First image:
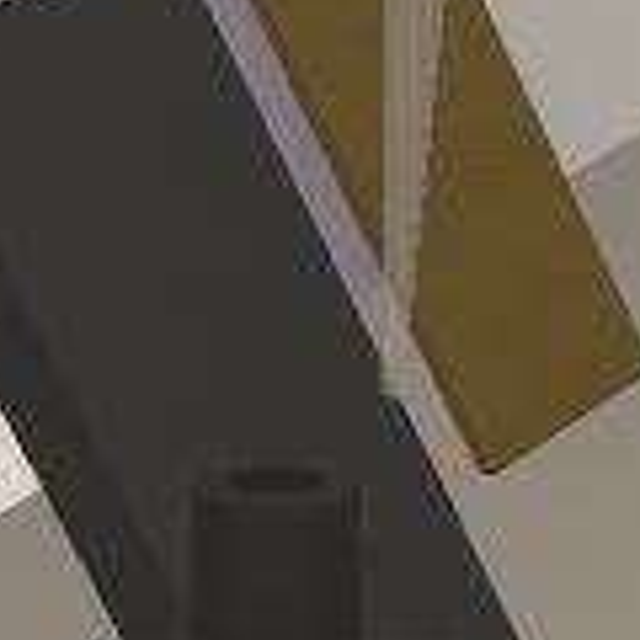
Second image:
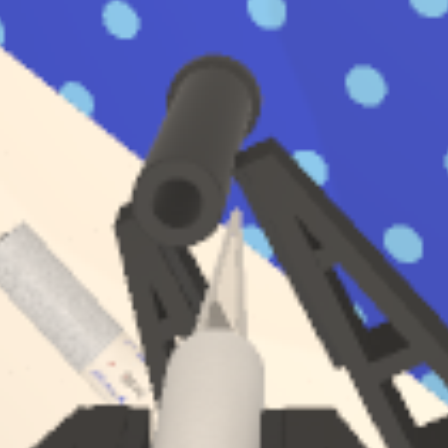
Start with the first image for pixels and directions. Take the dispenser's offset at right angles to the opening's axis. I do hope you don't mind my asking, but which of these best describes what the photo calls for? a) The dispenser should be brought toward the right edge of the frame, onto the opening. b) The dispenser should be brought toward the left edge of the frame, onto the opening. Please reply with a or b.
b

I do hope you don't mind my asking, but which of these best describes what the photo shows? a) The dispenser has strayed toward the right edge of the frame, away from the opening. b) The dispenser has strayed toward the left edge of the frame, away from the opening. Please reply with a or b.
a

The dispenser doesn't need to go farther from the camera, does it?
Yes, it does.

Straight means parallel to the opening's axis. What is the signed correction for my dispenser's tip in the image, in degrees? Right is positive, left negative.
2°
